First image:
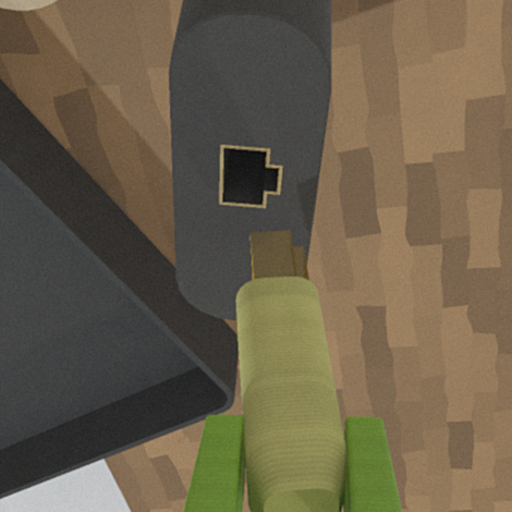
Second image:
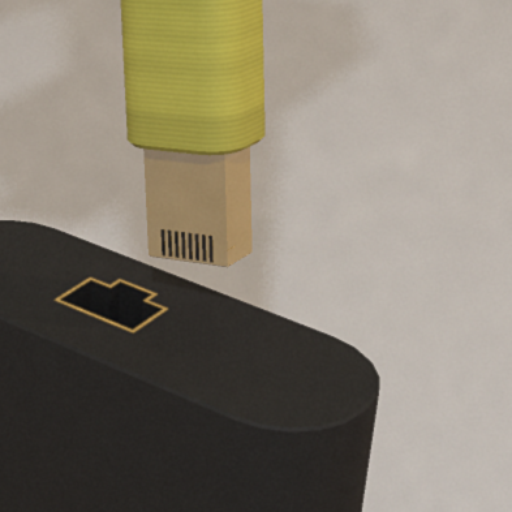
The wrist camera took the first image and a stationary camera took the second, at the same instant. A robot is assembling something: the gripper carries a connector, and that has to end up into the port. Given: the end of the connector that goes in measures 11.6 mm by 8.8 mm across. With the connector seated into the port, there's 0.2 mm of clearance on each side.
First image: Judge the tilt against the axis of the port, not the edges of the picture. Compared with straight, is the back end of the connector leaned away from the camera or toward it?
Toward the camera

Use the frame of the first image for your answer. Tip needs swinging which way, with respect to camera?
Toward the camera.

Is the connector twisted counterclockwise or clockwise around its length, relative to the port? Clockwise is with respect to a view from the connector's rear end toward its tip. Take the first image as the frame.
counterclockwise

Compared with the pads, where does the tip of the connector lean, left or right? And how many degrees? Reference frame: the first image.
5.9° left

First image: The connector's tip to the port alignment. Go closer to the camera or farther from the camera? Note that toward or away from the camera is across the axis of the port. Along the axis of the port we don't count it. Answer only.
closer

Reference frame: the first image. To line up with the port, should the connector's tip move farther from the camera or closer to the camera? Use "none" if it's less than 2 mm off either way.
closer

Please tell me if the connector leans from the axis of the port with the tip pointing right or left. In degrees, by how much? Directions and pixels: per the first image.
5.8° left

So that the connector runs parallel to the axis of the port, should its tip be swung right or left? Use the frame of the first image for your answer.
right
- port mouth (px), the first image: (243, 177)
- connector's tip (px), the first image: (270, 258)
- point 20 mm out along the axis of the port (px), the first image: (235, 266)
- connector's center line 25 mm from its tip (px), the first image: (282, 361)
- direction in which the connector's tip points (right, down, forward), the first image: [-0.10, -0.63, 0.77]
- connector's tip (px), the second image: (200, 255)
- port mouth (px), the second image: (111, 304)
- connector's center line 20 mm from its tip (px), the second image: (195, 102)
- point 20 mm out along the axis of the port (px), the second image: (117, 167)
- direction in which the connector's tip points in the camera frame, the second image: [0.05, 0.94, 0.35]
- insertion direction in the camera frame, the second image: [-0.04, 0.85, 0.53]
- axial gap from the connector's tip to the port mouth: 8.7 mm
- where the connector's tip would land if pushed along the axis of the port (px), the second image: (196, 313)
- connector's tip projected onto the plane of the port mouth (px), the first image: (272, 222)

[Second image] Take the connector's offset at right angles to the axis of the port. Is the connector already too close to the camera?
Yes

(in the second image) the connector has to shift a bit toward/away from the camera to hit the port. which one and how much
away, 0.9 mm

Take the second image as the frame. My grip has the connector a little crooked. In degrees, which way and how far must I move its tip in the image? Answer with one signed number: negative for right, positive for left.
5.7°

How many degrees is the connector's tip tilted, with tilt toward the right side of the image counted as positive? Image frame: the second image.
5.7°
